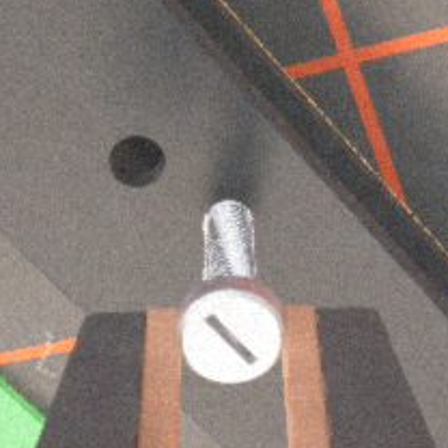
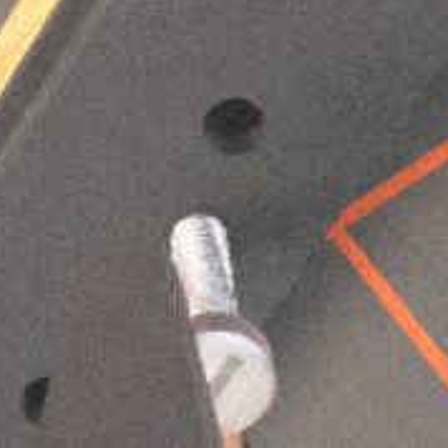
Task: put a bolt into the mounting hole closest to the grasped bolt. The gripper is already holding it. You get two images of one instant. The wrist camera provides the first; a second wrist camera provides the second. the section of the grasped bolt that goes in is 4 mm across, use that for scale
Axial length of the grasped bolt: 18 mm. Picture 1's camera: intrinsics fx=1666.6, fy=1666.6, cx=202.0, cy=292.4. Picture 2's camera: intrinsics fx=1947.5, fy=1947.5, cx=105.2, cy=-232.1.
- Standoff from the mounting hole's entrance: 0.4 mm
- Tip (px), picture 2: (198, 237)
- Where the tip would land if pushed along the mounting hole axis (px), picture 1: (228, 219)
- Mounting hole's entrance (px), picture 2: (234, 127)
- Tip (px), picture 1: (228, 221)
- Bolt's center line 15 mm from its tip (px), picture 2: (212, 358)
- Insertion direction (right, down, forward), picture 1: [0.00, -0.49, 0.87]
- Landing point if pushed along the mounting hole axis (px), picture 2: (198, 234)
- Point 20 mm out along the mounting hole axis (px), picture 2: (259, 279)
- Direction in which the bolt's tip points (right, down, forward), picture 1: [0.00, -0.49, 0.87]
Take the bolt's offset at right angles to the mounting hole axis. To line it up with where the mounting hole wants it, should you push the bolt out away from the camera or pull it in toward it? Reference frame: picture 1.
Pull in
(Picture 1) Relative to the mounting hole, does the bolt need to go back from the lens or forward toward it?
Forward toward the lens, 4.8 mm.
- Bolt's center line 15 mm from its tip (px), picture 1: (230, 316)
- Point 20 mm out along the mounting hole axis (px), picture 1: (125, 286)
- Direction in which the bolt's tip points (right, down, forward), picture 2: [-0.01, -0.28, 0.96]
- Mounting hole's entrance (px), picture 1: (136, 161)
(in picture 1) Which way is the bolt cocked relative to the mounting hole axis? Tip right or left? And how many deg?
0 degrees
